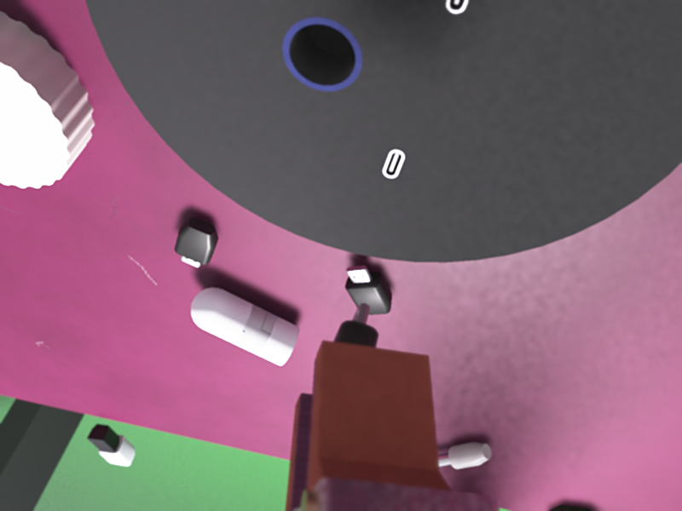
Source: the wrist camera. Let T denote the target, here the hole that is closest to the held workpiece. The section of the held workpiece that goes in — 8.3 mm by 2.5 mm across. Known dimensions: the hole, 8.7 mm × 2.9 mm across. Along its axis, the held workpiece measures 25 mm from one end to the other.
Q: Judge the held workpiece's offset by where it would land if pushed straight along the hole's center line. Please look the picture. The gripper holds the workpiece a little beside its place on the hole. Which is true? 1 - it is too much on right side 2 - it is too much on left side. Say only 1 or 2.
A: 1
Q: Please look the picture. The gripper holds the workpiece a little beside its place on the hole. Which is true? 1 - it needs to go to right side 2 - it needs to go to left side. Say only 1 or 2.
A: 2
